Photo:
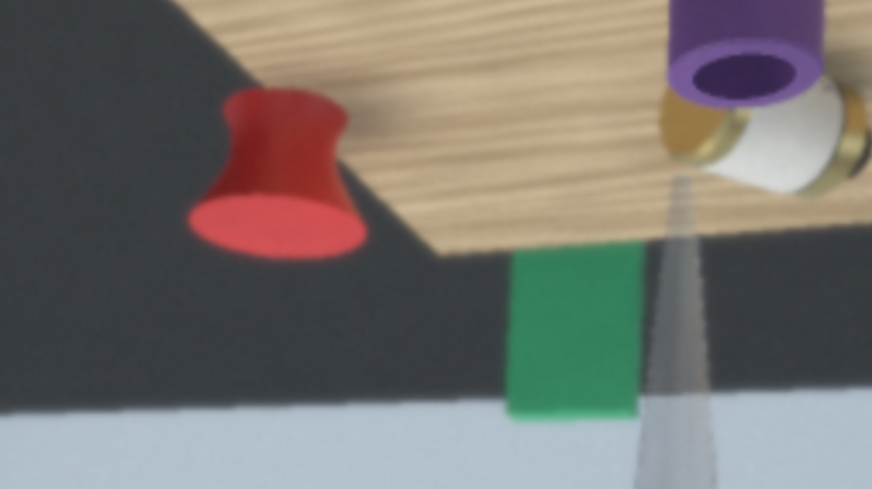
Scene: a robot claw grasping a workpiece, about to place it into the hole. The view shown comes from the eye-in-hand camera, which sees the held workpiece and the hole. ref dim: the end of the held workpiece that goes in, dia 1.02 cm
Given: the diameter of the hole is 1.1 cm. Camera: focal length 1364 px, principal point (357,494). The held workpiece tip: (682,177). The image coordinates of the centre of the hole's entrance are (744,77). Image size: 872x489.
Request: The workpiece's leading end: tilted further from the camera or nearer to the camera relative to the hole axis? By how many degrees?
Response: nearer, 1°
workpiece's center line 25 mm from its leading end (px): (677,401)
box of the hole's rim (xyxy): [692, 53, 796, 99]
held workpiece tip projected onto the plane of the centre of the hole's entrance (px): (685,75)
